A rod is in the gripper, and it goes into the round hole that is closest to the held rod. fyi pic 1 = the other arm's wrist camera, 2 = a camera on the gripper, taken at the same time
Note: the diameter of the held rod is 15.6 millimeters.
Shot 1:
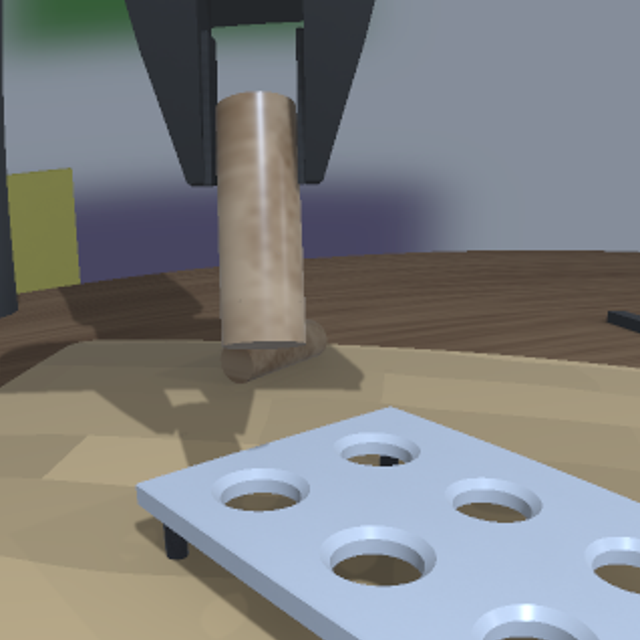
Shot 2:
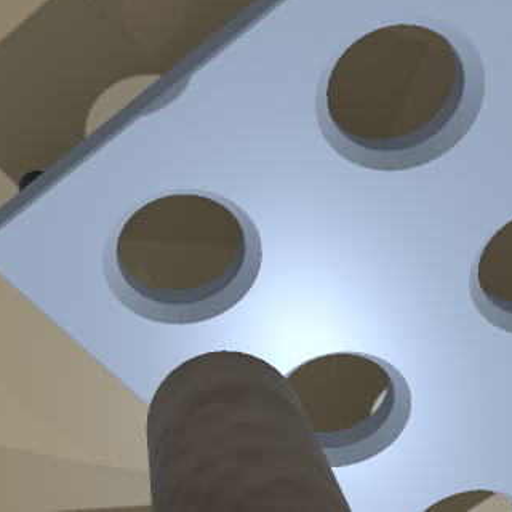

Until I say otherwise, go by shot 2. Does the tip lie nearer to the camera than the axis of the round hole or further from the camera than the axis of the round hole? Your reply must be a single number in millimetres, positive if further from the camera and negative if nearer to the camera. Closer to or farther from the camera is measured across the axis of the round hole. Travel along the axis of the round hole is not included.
+0.8
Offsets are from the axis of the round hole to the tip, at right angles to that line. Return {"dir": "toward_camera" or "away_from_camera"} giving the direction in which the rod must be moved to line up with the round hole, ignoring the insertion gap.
{"dir": "toward_camera"}
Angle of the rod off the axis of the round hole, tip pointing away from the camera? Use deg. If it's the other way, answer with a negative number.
+20
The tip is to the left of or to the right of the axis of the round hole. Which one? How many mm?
1.2 mm right
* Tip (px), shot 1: (263, 345)
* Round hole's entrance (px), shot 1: (260, 488)
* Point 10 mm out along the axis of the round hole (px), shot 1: (259, 442)
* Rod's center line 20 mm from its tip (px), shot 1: (260, 240)
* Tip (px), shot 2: (225, 427)
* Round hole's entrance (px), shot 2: (182, 258)
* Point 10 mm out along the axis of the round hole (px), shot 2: (191, 306)
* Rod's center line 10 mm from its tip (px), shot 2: (236, 472)
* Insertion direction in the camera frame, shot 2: [-0.04, -0.41, 0.91]
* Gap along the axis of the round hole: 29.6 mm
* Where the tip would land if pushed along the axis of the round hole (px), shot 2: (192, 261)
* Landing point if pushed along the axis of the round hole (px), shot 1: (266, 489)
